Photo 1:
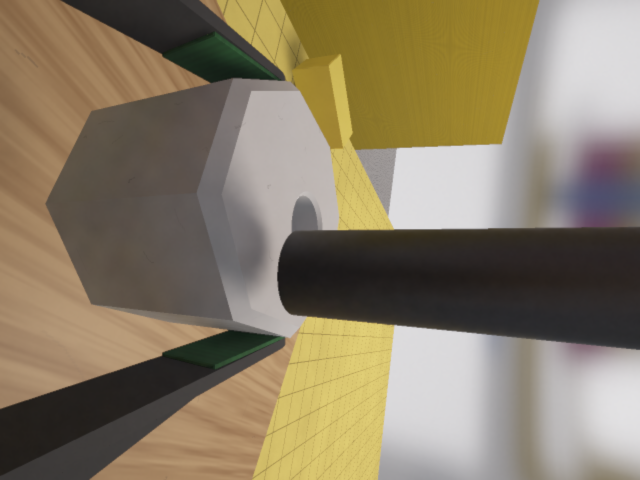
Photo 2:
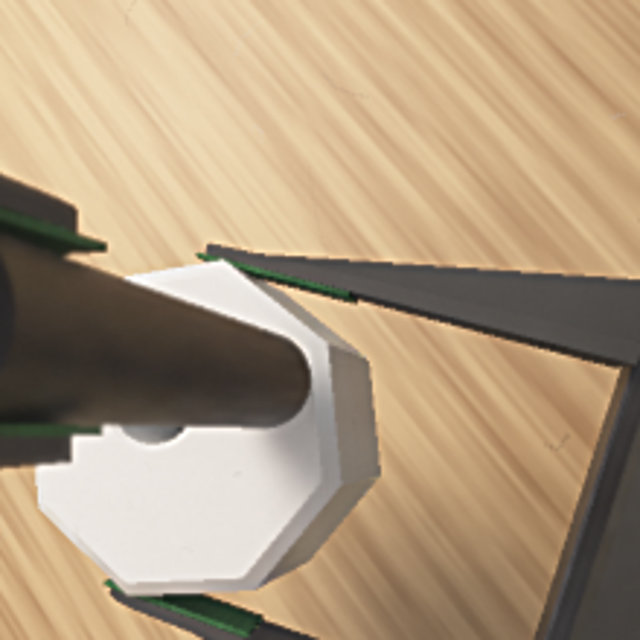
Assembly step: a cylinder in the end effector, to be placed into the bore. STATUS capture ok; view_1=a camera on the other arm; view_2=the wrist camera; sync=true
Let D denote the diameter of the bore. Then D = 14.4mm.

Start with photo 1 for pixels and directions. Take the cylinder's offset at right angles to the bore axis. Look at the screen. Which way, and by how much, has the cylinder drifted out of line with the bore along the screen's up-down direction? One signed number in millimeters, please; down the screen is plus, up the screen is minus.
+8.2 mm

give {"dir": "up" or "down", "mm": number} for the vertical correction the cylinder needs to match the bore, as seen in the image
{"dir": "up", "mm": 8.2}

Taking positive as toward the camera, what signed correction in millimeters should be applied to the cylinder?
-18.3 mm

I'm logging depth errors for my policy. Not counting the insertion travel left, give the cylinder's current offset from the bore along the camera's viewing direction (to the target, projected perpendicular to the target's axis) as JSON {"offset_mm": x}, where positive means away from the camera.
{"offset_mm": -18.3}
